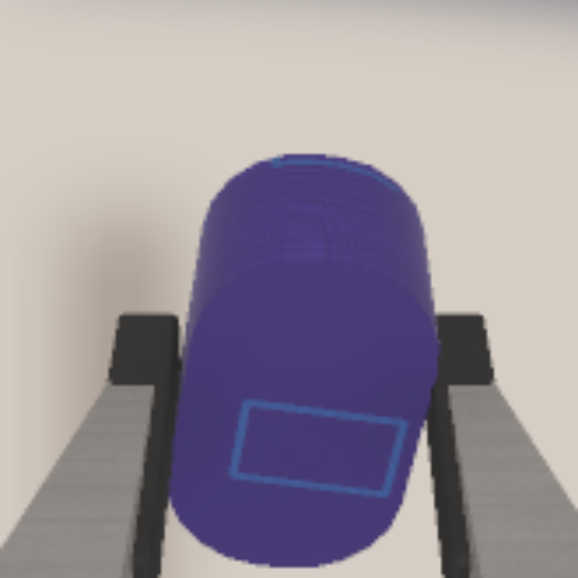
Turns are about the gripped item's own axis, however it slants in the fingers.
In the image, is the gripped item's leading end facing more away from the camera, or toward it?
Away

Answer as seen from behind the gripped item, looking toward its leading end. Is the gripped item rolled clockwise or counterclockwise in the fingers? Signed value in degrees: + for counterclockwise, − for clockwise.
-10

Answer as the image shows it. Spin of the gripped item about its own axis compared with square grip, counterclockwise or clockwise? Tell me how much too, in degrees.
Clockwise, 10 degrees
